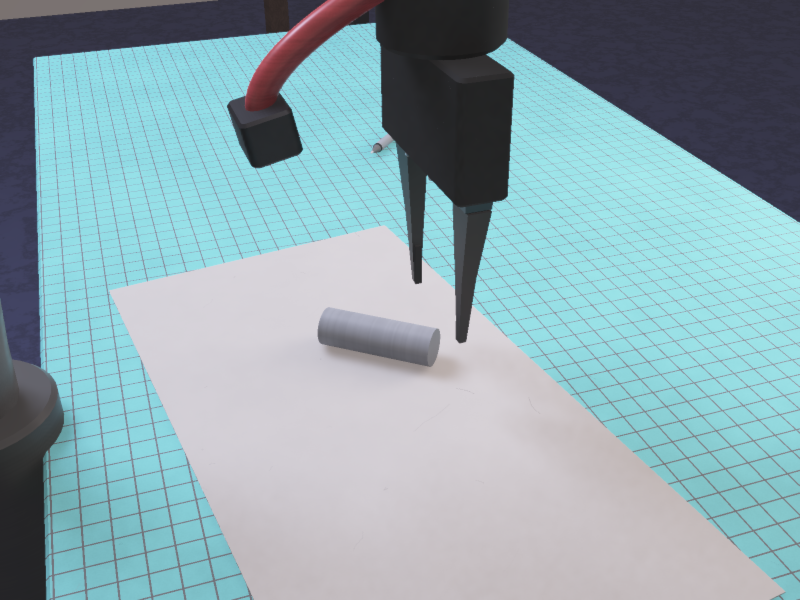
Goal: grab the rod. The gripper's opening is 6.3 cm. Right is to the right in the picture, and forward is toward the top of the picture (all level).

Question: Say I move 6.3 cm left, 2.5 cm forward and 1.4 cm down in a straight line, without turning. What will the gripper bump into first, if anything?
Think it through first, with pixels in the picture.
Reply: Path of the gripper's tip: (437, 310) to (332, 309)
Height above the table: 4.0 cm to 2.6 cm
Nothing is in the way.
Answer: Nothing
